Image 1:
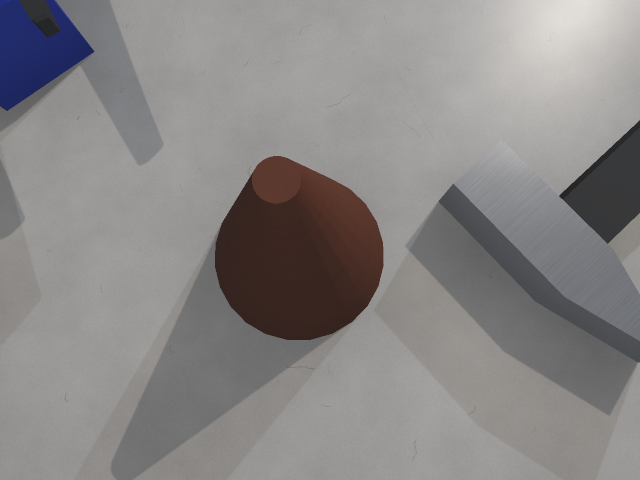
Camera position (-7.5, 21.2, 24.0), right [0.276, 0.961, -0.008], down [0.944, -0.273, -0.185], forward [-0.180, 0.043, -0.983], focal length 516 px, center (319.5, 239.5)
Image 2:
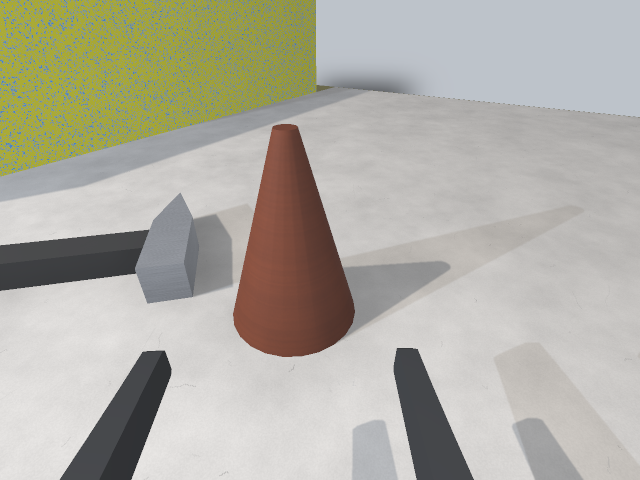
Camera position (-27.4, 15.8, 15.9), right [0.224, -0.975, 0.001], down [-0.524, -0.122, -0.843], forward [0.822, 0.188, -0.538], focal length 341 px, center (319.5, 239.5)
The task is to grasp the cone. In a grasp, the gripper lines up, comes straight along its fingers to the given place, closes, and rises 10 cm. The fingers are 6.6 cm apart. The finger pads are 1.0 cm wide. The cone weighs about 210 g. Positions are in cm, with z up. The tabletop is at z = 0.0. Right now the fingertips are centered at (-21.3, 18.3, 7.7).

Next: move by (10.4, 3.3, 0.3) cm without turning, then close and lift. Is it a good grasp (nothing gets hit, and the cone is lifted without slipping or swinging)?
Yes

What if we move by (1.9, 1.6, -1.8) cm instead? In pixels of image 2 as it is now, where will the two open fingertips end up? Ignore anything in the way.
(171, 340) and (347, 339)

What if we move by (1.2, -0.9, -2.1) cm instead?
(225, 377) and (415, 374)

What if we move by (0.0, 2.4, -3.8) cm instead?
(134, 416) and (315, 414)

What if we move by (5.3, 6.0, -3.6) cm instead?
(141, 299) and (271, 298)

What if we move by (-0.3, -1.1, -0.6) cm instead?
(200, 390) and (429, 387)

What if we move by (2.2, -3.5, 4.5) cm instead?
(300, 200) and (558, 199)

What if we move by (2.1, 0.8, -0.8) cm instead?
(188, 321) and (372, 320)

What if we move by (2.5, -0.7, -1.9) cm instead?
(234, 342) and (409, 340)
